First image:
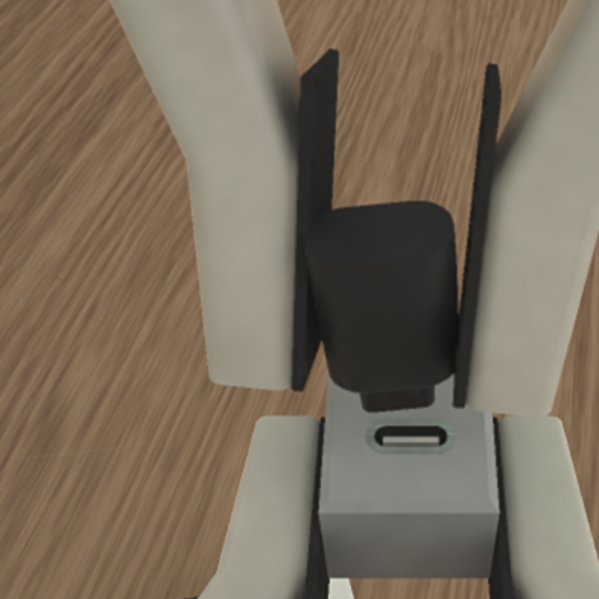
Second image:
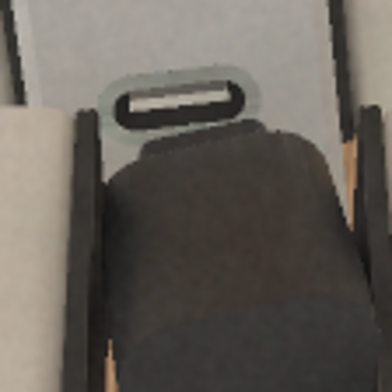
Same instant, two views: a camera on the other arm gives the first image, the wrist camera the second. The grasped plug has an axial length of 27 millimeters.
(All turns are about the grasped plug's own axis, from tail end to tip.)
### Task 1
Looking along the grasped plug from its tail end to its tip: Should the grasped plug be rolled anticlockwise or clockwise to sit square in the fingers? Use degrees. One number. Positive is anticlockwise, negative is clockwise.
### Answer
-10.2
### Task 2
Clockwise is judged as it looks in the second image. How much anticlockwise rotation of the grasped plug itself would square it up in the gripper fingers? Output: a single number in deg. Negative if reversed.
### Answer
-10.2
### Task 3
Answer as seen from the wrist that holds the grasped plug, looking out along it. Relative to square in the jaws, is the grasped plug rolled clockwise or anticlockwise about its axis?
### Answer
anticlockwise
